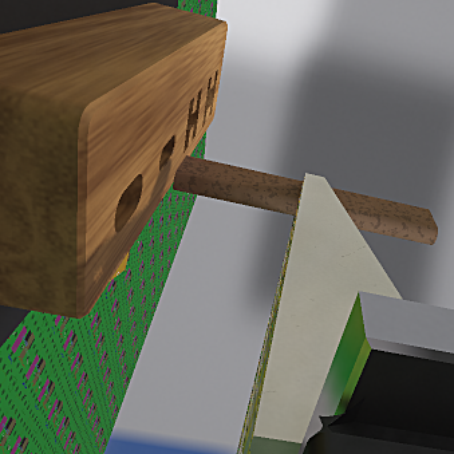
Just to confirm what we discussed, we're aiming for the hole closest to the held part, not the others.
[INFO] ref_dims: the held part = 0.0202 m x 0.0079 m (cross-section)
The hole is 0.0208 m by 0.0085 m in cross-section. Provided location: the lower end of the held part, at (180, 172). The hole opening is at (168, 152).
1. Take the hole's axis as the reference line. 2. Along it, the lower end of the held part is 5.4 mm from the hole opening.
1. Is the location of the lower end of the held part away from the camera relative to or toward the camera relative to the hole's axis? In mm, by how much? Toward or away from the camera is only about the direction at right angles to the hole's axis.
Away, 2 mm
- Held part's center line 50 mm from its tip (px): (312, 200)
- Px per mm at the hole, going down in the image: 2.8
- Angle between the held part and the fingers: 90 degrees
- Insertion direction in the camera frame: [-0.97, -0.21, -0.11]
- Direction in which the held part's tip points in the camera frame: [-0.97, -0.21, -0.11]
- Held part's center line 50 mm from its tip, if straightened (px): (312, 200)
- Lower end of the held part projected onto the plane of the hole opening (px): (165, 168)
